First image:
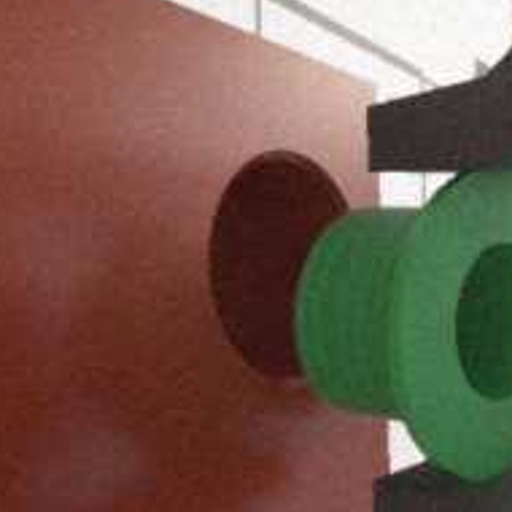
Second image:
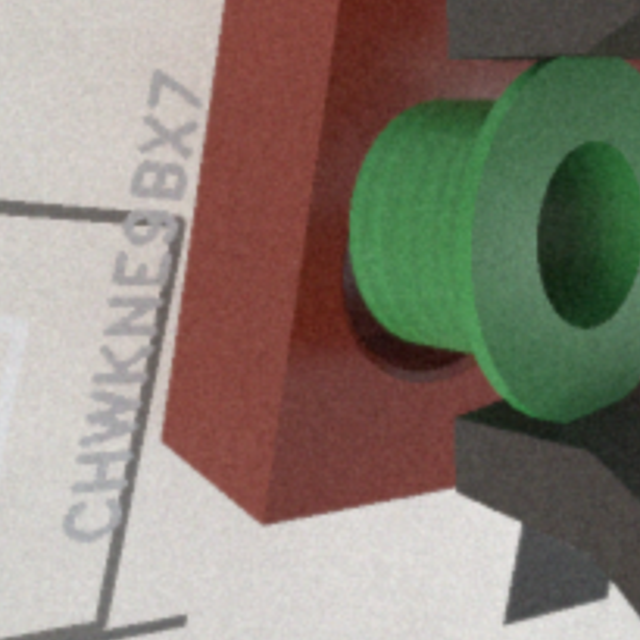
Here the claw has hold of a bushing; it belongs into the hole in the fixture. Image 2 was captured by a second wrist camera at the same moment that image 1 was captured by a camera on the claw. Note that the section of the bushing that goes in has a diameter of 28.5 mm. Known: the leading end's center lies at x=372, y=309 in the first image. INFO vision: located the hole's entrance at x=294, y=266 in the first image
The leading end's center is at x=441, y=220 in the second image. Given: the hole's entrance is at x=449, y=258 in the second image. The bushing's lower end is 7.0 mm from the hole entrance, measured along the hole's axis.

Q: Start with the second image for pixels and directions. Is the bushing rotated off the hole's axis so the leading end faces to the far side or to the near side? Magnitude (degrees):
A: Near side, 6.3°
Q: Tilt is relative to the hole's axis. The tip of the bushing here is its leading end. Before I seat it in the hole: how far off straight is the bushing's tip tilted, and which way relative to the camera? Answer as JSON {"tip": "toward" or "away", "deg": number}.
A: {"tip": "toward", "deg": 6.3}
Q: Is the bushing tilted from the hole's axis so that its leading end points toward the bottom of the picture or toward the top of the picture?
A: Down
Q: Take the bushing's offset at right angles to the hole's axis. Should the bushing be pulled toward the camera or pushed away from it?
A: pushed
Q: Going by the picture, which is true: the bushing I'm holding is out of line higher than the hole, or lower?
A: higher
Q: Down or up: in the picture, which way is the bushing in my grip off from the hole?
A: up
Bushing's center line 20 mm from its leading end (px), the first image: x=489, y=319
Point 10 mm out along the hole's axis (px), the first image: x=355, y=260
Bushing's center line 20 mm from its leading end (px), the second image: x=578, y=232
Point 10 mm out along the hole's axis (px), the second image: x=499, y=276
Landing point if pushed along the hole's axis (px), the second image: x=406, y=209
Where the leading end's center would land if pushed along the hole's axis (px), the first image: x=331, y=312
